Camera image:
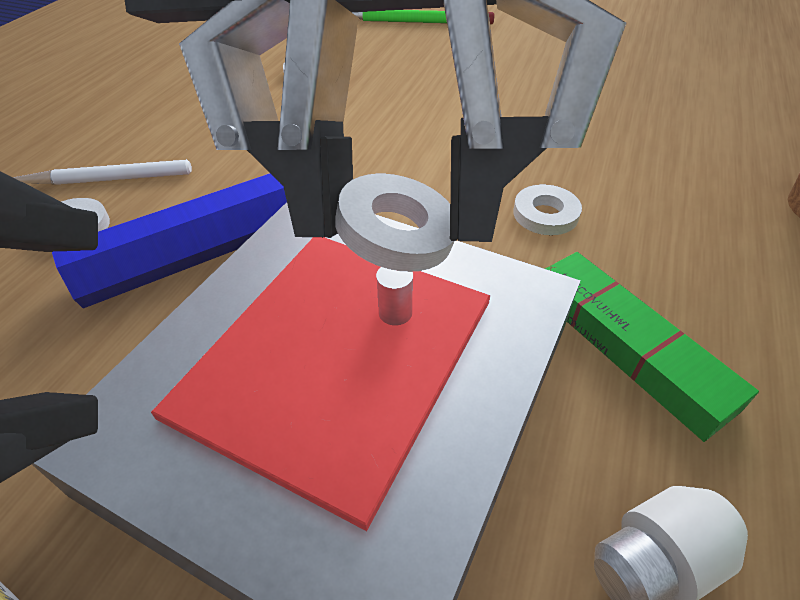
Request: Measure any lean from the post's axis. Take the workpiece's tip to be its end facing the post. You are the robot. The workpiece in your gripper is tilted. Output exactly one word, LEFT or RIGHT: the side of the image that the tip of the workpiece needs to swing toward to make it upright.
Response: RIGHT

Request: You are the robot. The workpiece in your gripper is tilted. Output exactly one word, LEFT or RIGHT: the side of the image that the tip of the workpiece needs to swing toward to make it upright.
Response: RIGHT

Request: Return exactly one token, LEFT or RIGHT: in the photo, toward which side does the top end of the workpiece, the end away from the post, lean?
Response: RIGHT

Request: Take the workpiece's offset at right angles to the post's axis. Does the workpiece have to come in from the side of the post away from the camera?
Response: No

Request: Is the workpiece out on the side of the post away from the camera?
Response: No

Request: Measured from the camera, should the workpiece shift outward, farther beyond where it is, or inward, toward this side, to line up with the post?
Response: Outward
